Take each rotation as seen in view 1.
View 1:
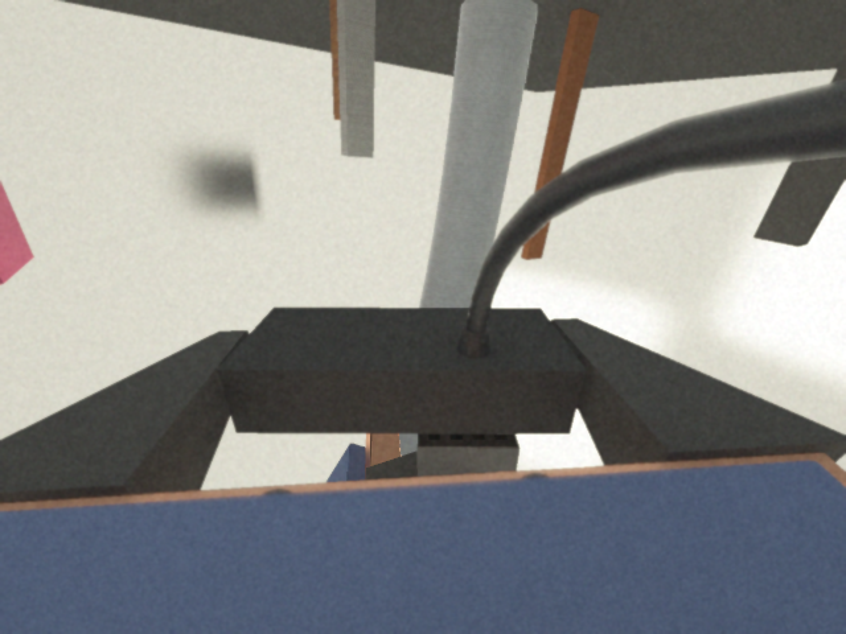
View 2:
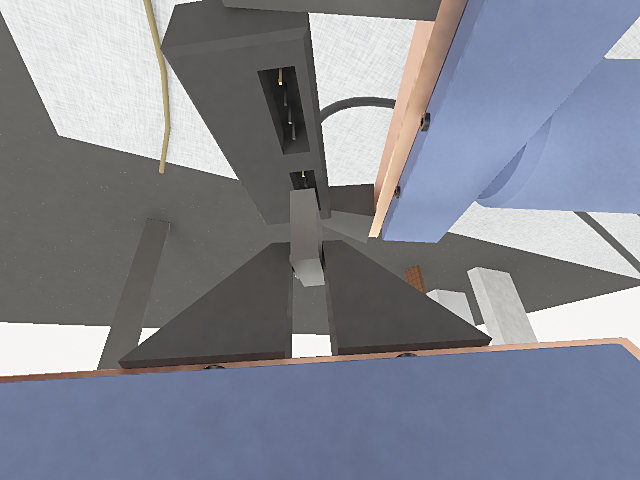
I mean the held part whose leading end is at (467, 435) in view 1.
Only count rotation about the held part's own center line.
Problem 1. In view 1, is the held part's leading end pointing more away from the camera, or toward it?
Toward

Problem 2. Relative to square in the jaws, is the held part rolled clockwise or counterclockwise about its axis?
Clockwise
